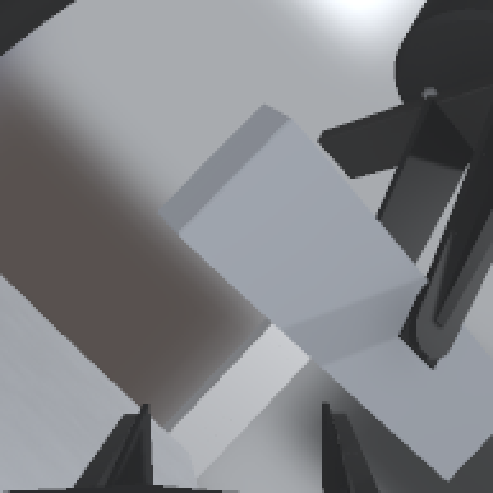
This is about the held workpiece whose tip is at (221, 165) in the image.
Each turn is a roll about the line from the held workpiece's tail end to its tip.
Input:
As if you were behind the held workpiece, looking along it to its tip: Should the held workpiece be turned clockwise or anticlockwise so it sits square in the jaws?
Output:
Clockwise
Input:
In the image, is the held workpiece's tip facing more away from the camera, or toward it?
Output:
Toward
